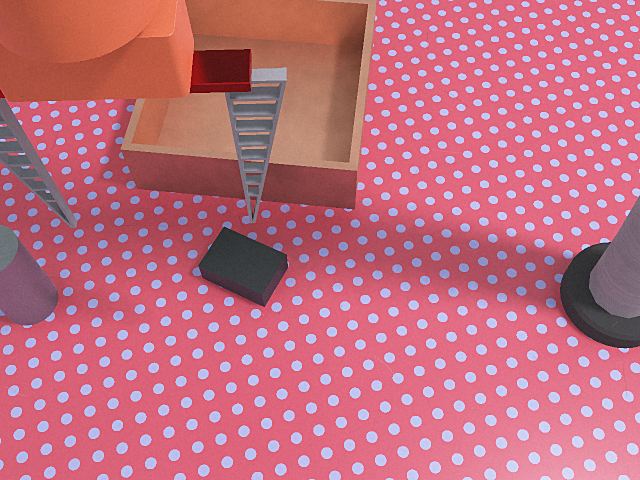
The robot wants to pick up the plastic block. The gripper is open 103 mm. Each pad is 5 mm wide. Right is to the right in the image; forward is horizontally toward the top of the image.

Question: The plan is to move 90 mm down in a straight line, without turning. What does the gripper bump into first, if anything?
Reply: Nothing
